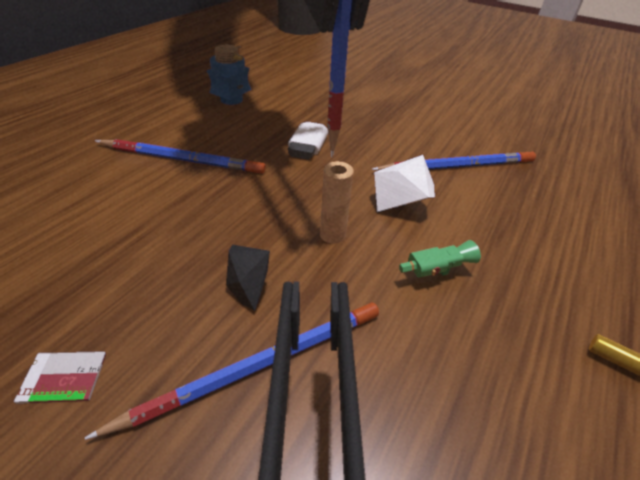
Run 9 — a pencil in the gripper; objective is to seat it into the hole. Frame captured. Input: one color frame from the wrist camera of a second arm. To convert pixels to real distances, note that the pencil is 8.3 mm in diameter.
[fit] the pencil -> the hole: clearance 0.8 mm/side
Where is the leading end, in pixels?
[332, 156]

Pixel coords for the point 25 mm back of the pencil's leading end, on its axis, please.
[334, 115]

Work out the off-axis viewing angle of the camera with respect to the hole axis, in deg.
57

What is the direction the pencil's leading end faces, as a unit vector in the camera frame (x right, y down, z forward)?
[-0.05, 0.73, 0.68]

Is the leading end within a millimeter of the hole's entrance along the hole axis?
no

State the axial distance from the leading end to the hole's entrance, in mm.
11.1

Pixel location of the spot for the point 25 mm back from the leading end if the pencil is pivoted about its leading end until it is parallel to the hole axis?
[335, 115]

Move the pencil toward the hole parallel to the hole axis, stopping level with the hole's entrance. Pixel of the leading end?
[330, 173]

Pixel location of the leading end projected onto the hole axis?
[340, 153]

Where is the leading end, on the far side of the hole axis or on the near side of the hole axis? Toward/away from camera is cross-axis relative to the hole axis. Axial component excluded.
near side

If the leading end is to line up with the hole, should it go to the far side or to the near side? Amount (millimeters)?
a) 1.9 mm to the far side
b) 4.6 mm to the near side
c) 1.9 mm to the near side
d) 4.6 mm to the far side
d

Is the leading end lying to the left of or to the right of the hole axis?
left

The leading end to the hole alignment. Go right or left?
right

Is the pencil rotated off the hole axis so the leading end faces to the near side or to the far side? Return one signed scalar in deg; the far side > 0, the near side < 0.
0
